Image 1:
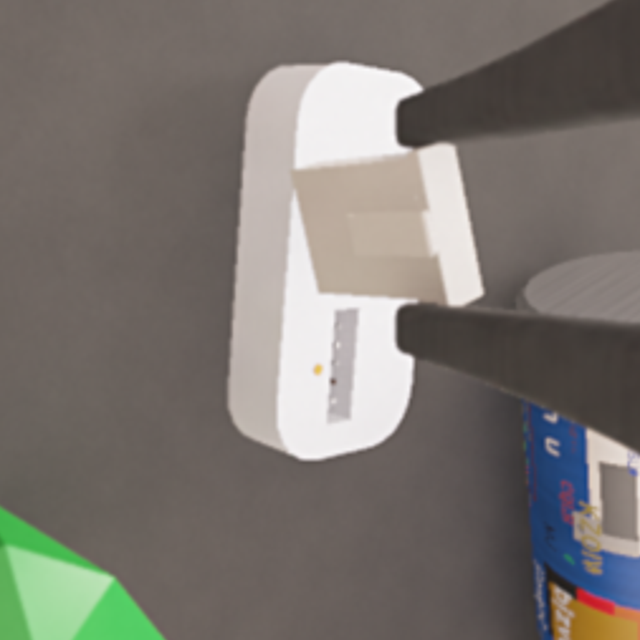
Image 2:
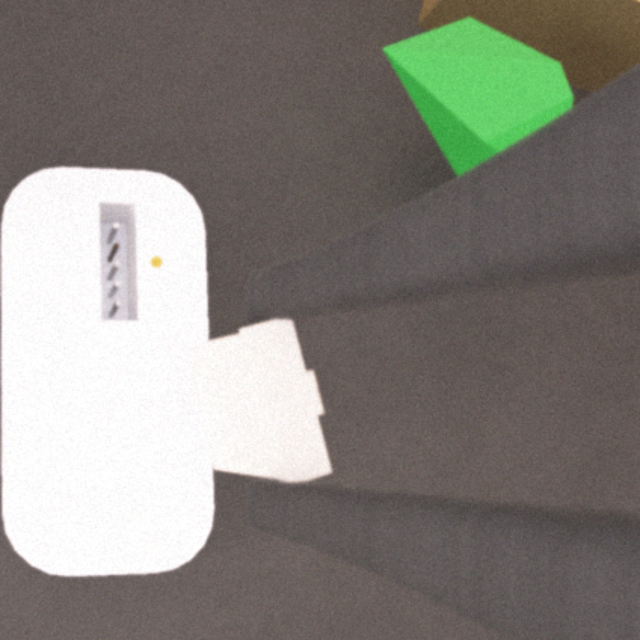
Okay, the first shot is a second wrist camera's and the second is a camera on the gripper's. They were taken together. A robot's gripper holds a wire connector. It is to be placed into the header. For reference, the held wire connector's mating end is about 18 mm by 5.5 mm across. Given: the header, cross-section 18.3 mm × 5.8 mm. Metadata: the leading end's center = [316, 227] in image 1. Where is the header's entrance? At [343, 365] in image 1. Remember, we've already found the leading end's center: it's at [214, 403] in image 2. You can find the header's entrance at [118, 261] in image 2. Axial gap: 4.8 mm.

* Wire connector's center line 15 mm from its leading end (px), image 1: [390, 226]
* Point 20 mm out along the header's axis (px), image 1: [445, 394]
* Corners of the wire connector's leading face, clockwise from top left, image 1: [288, 170], [317, 161], [344, 282], [316, 294]
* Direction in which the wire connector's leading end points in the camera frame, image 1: [-0.62, 0.00, 0.78]
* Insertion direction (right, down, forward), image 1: [-0.70, -0.11, 0.71]
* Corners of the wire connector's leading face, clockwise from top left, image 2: [181, 348], [215, 339], [247, 457], [213, 468]
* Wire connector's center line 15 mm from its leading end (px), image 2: [255, 402]
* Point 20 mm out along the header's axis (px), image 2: [141, 219]
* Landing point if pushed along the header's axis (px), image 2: [207, 407]
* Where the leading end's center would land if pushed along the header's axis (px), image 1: [293, 224]
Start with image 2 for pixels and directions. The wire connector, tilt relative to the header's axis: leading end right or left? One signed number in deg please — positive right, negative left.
-6
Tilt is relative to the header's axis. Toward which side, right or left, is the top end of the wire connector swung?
right
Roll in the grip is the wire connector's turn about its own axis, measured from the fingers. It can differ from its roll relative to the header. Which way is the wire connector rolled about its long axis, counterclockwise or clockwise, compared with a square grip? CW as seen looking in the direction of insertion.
Counterclockwise
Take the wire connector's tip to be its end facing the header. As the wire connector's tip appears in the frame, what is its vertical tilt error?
Tip tilted up
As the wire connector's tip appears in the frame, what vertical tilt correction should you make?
Tip tilted down
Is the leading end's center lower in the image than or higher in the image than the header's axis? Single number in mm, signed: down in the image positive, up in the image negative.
21.8
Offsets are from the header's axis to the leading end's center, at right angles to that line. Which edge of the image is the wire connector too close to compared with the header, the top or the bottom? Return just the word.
bottom
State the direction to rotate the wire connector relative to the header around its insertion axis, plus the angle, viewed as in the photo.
clockwise, 16°
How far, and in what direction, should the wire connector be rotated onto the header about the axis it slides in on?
16 degrees clockwise
